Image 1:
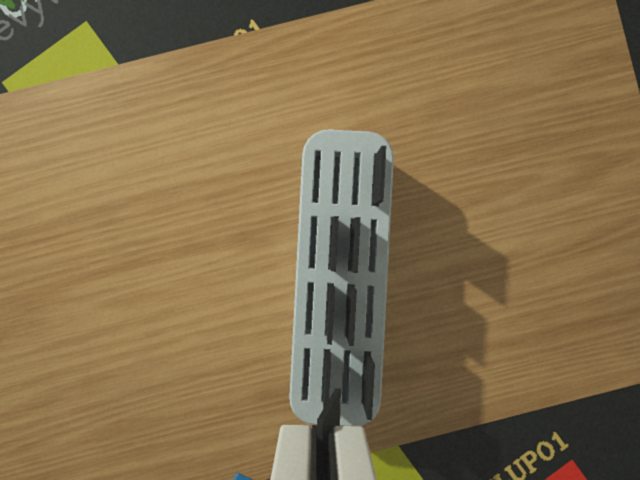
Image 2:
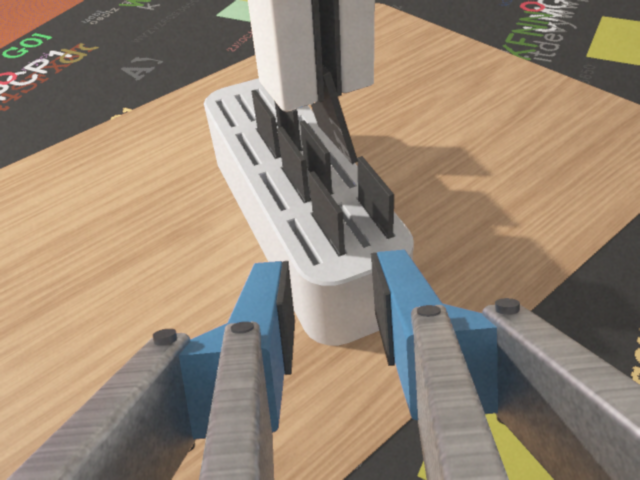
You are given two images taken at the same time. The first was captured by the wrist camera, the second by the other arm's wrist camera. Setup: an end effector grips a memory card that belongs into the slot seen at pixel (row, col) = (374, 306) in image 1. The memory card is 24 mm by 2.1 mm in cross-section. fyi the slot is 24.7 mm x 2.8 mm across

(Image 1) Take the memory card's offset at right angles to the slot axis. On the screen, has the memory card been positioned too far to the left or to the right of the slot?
It has been positioned too far to the right.
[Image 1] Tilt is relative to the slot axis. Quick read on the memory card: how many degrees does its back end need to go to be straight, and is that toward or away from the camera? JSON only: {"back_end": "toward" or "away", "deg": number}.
{"back_end": "away", "deg": 2}
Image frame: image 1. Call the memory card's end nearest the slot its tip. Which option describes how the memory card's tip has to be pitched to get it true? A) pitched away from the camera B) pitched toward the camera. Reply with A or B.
B
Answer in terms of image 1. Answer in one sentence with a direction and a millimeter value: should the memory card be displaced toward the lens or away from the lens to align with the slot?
It should be displaced 5.1 mm toward the lens.
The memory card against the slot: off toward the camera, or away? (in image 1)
away
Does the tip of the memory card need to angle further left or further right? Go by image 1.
Further left
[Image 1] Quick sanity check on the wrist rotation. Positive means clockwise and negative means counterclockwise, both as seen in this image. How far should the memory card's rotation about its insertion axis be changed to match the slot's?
2°
